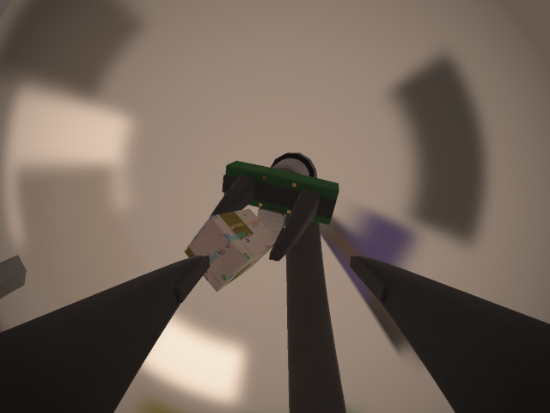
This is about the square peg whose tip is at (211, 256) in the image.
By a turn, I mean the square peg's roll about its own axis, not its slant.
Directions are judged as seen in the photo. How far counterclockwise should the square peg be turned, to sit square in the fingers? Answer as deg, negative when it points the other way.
31
